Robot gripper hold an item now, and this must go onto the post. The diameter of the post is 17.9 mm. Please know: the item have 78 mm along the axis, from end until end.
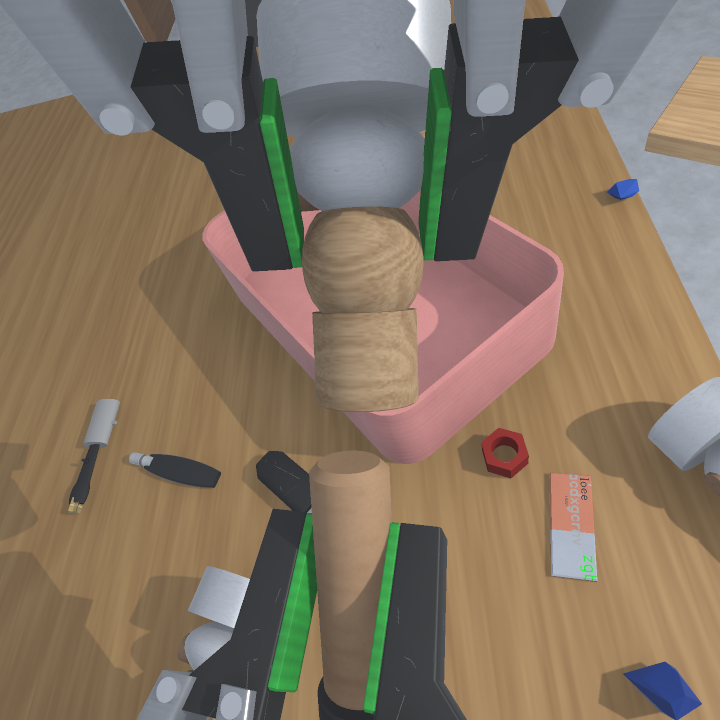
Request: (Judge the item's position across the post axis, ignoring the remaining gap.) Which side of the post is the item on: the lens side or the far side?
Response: the far side

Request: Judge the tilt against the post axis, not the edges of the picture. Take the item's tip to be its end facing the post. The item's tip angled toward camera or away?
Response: toward

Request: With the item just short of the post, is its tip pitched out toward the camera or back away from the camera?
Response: Out toward the camera

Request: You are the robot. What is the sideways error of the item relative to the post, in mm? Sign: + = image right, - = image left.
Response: +4.8 mm

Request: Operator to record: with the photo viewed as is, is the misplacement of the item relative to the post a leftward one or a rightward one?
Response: Rightward

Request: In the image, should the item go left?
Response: Yes
